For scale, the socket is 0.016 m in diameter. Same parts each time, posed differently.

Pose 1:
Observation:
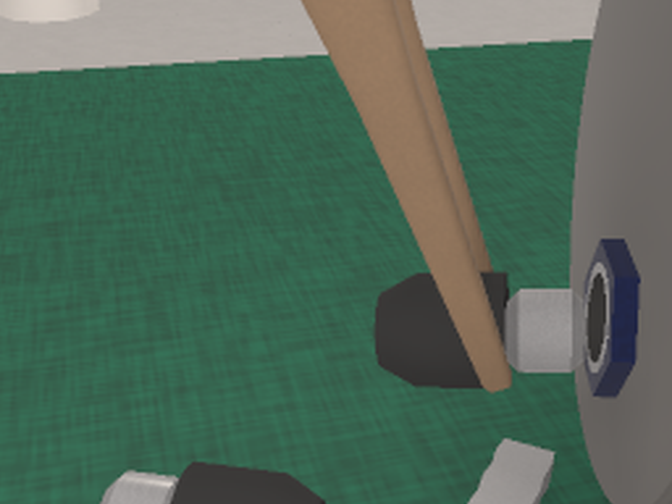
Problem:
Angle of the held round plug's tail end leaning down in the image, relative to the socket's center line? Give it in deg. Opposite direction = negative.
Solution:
2
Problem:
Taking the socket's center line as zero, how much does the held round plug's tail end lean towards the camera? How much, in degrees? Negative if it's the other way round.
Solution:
-9
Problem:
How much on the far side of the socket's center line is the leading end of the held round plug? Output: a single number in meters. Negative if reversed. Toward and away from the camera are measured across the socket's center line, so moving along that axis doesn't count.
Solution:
0.0057
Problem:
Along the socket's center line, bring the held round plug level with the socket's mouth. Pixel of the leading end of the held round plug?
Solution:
[589, 331]
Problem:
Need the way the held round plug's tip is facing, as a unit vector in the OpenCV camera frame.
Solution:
[0.98, 0.01, -0.18]
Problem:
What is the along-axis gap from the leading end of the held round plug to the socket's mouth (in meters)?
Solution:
0.0010 m

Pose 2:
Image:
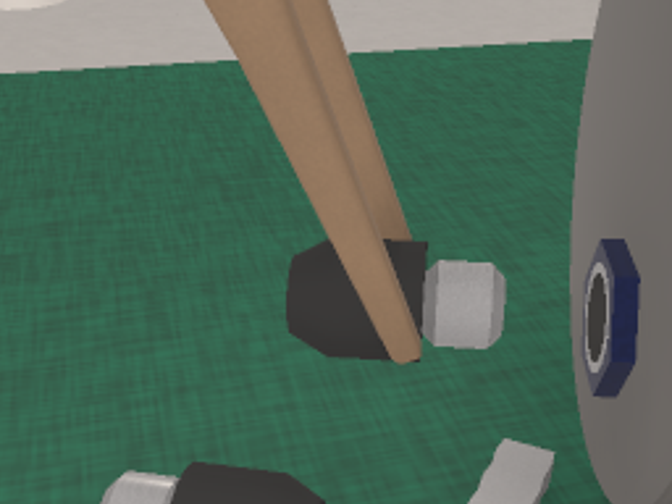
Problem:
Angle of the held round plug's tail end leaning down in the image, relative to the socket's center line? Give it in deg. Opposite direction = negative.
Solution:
-1
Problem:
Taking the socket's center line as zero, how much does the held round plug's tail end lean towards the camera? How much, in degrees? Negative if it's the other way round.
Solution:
-2
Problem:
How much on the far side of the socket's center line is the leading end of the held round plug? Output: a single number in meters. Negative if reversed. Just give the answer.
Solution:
0.0012
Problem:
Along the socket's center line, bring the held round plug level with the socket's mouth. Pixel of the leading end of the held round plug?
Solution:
[595, 310]
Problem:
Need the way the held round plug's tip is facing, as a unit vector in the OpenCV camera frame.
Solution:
[1.00, 0.06, -0.05]
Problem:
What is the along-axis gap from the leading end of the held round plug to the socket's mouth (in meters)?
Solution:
0.0165 m

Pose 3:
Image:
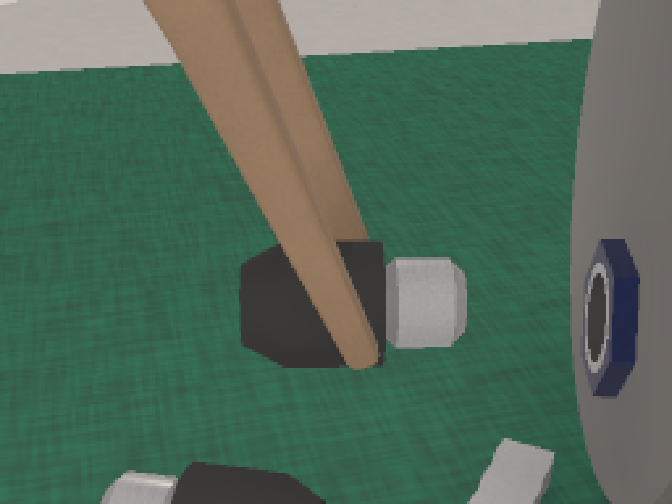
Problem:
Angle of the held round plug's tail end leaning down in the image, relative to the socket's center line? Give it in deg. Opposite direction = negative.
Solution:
3
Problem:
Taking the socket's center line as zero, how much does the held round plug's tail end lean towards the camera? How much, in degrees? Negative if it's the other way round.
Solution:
6
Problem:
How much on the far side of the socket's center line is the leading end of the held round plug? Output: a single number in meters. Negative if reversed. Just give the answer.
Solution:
-0.0034
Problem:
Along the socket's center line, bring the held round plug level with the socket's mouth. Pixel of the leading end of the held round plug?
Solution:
[601, 307]
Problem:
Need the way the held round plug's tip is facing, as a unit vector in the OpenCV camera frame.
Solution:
[1.00, -0.01, 0.08]
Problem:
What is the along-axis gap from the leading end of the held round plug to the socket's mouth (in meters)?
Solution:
0.0240 m

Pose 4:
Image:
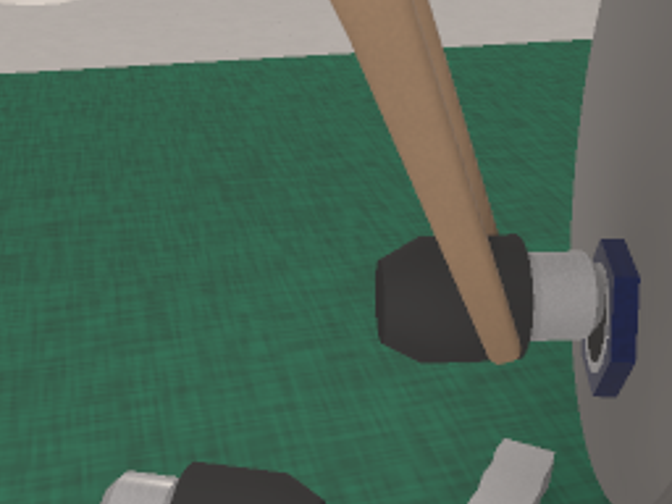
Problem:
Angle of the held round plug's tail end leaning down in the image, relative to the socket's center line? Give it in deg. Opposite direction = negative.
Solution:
4
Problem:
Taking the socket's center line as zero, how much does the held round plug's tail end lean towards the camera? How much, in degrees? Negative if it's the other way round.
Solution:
8
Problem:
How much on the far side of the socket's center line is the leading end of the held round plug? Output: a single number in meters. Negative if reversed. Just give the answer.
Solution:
-0.0019
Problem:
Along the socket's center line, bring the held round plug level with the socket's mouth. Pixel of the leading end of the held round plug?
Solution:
[599, 295]
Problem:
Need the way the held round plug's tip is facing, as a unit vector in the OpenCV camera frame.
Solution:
[0.99, -0.04, 0.12]
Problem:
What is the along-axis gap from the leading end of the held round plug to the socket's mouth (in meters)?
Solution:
0.0010 m
